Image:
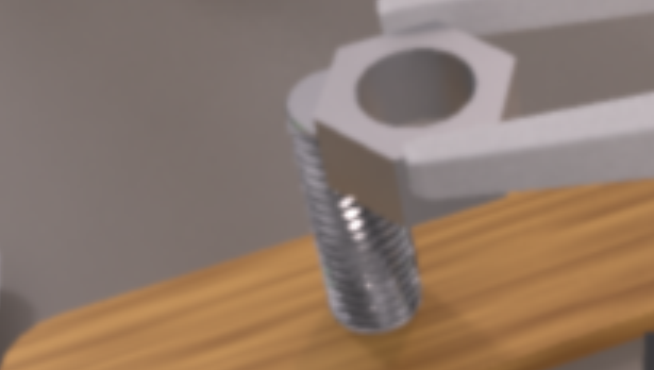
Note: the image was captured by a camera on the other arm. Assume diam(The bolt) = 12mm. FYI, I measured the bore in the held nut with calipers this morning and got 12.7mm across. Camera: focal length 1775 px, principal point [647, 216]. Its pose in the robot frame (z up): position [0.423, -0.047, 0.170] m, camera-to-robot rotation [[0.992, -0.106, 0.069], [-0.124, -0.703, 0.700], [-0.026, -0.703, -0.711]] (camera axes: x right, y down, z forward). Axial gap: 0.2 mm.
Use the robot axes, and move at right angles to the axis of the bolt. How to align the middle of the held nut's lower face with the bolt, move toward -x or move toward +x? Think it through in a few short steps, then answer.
Move to the right ≈ -8.6 mm, along [1.00, 0.10, 0.00]
Move away from the viewer ≈ 12.3 mm, along [-0.10, 1.00, 0.00]
x: -8.6 × 1.0 + 12.3 × -0.1 = -9.8 mm
Answer: -x

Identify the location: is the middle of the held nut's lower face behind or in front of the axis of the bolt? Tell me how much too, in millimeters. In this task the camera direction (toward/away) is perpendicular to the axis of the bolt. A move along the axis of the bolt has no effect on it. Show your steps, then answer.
Lower end at [427, 158], bolt at [336, 99]
Gap along the axis ≈ 0.2 mm
Pushed straight on, it lands at [427, 159]
Its miss has a component of 74.4 px toward the viewer
Scale that way ≈ 6.03 px/mm
Offset = 74.4 / 6.03 = 12.3 mm
Answer: In front, 12.3 mm

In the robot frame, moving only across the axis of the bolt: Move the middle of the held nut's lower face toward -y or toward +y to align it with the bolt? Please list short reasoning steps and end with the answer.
Move to the right ≈ -8.6 mm, along [1.00, 0.10, 0.00]
Move away from the viewer ≈ 12.3 mm, along [-0.10, 1.00, 0.00]
y: -8.6 × 0.1 + 12.3 × 1.0 = 11.4 mm
Answer: +y

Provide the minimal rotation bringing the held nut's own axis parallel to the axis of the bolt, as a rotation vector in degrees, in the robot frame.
[0, 0, 0]

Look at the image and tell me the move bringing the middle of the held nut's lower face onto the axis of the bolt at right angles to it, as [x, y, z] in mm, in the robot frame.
[-9.8, 11.4, 0.0]

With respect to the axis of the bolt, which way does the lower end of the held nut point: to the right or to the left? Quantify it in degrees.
0°

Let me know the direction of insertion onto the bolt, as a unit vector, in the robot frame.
[0.00, 0.00, -1.00]
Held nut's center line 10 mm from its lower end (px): [416, 88]
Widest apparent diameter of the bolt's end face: 103 px
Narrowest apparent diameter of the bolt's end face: 66 px
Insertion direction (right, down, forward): [0.03, 0.70, 0.71]
